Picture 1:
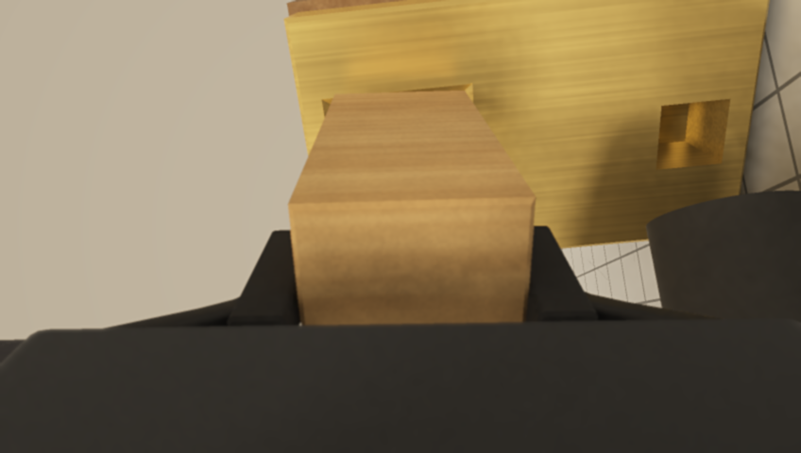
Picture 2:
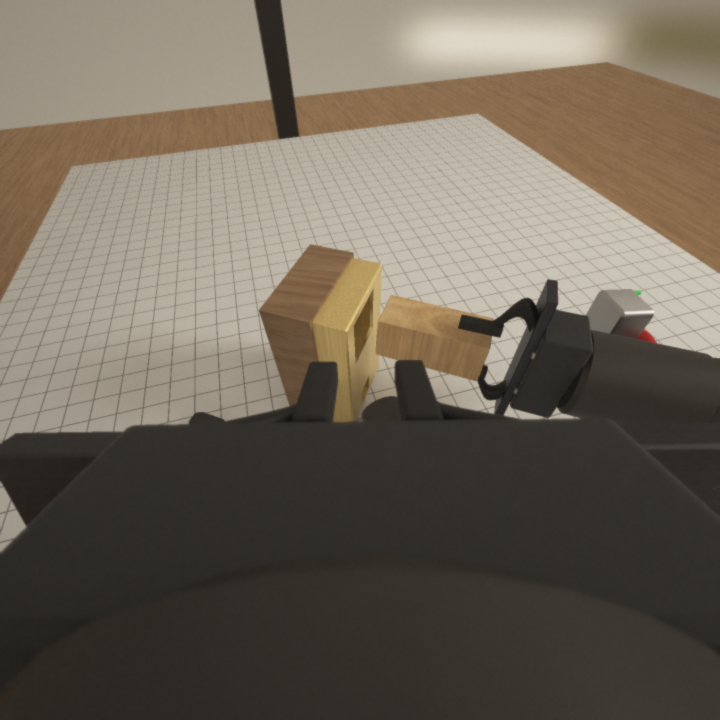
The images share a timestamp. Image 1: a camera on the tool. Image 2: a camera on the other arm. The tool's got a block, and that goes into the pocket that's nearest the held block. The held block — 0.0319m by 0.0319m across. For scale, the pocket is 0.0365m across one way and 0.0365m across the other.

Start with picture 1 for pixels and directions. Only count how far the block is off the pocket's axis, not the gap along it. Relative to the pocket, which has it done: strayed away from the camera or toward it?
toward

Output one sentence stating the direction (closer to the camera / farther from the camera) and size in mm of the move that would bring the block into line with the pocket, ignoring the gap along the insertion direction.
Move it 6.5 mm farther from the camera.

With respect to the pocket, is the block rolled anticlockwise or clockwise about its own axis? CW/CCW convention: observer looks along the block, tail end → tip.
Clockwise

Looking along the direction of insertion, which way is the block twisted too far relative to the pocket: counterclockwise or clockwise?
clockwise

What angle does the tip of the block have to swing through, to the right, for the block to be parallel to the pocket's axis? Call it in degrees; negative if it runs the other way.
1

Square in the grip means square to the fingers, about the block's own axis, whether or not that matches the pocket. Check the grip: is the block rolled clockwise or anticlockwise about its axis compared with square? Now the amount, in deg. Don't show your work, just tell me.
0°

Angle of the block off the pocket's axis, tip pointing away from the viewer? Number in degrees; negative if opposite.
1

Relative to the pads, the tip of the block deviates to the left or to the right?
Left
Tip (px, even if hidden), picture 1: (401, 154)
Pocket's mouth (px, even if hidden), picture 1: (404, 163)
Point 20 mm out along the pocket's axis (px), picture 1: (404, 188)
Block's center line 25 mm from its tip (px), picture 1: (404, 187)
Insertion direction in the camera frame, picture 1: [0.00, -0.41, 0.91]
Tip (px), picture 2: (382, 324)
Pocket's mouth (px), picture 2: (364, 326)
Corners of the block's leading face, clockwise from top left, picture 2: (390, 295), (386, 327), (375, 352), (377, 321)
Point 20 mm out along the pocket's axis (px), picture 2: (390, 333)
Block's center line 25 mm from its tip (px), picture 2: (415, 332)
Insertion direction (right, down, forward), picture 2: [-0.94, -0.25, 0.23]
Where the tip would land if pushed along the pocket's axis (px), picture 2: (367, 320)
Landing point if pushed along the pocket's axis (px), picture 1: (401, 141)
